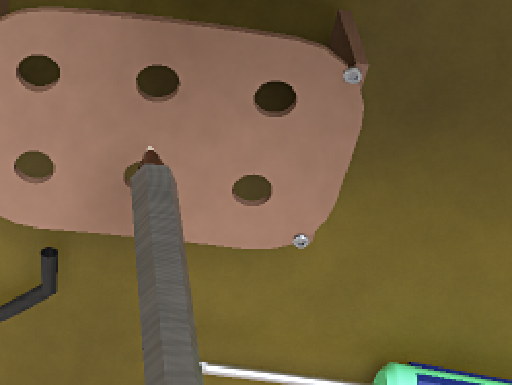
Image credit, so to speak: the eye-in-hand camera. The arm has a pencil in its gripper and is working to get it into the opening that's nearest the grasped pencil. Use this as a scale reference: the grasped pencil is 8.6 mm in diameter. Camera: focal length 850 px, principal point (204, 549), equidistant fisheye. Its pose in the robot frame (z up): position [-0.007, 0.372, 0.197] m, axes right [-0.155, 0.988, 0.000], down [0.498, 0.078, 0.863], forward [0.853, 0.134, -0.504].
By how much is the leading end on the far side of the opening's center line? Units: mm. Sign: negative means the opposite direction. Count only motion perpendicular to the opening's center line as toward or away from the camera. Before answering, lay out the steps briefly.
Leading end at (149, 147), opening at (157, 83)
Gap along the axis ≈ 23.1 mm
Pushed straight in, it lands at (155, 91)
Its miss has a component of 8.2 px further from the camera
Scale that way ≈ 3.97 px/mm
Offset = 8.2 / 3.97 = 2.1 mm
So: 2.1
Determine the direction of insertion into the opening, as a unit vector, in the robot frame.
[0.00, 0.00, -1.00]
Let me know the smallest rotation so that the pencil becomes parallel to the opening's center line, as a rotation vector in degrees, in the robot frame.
[6, 0, 0]
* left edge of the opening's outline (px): (135, 82)
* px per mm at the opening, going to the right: 4.8
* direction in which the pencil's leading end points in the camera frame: [-0.10, -0.87, 0.49]
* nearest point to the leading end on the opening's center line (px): (152, 139)
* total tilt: 6 deg
